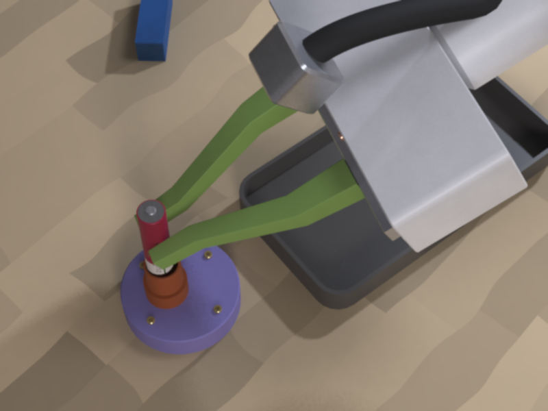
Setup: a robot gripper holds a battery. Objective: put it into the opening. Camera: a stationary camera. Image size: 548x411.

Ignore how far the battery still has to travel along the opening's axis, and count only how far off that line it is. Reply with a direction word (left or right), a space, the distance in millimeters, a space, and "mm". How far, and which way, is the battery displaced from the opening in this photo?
left 1.0 mm
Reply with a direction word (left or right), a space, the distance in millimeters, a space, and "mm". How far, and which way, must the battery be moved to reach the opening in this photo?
right 1.0 mm
